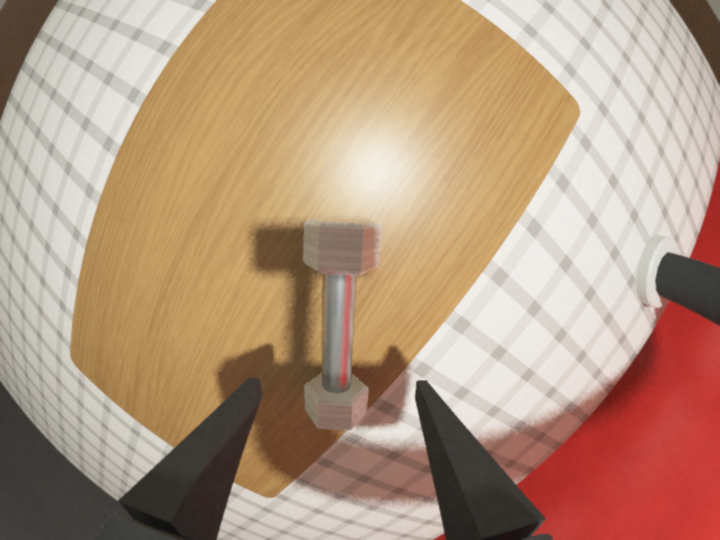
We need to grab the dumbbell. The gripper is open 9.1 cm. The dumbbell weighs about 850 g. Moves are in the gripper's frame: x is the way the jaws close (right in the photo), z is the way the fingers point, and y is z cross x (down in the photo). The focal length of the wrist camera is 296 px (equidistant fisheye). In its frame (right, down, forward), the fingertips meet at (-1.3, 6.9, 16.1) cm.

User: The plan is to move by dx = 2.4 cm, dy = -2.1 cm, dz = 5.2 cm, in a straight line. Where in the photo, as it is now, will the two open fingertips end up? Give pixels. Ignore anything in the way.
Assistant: (310, 321) and (436, 320)

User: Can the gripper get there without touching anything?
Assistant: Yes.
